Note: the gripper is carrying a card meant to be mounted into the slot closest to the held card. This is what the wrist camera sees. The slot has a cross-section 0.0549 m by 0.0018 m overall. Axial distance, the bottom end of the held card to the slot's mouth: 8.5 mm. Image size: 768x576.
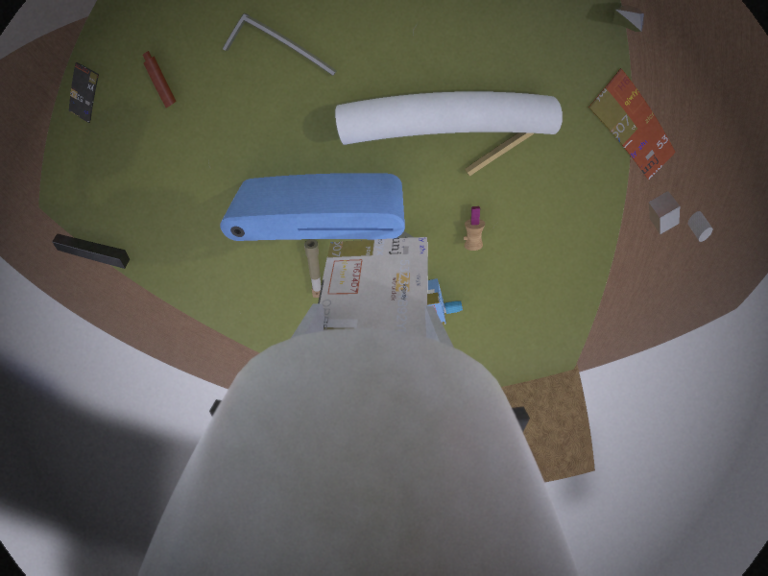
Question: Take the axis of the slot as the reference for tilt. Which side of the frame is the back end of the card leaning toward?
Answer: Left
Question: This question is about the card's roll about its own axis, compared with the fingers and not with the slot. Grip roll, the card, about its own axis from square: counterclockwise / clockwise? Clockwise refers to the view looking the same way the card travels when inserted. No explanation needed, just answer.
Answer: counterclockwise
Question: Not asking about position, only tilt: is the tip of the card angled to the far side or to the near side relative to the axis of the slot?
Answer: near side
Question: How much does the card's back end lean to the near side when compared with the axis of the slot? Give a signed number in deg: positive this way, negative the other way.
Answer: -7
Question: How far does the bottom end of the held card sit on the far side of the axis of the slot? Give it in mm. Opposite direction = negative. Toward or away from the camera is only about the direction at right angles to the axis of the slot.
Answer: -2.3
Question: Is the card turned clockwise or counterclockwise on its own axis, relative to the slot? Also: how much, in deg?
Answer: counterclockwise, 12°
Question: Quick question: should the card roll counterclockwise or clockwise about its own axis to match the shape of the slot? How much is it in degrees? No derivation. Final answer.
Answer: clockwise, 12°
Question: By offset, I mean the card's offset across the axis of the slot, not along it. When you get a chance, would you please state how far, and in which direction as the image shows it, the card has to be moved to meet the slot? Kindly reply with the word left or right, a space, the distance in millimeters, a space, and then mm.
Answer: left 18.6 mm
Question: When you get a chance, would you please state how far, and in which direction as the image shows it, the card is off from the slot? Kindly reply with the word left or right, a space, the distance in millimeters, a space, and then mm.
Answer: right 18.6 mm
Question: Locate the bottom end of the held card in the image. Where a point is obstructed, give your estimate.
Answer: [377, 239]
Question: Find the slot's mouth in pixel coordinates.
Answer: [344, 229]
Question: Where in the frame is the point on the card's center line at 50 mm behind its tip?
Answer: [367, 326]
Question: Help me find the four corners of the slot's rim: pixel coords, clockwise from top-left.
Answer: [298, 228], [392, 228], [392, 230], [299, 230]
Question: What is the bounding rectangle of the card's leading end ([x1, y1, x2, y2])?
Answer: [332, 236, 424, 242]
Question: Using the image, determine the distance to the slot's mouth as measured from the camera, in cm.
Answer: 16.3 cm
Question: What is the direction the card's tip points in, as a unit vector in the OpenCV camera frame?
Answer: [0.08, -0.88, 0.47]
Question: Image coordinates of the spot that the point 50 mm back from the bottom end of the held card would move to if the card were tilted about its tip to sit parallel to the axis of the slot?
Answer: [375, 322]
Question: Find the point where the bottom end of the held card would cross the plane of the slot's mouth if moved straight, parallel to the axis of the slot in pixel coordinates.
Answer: [377, 228]
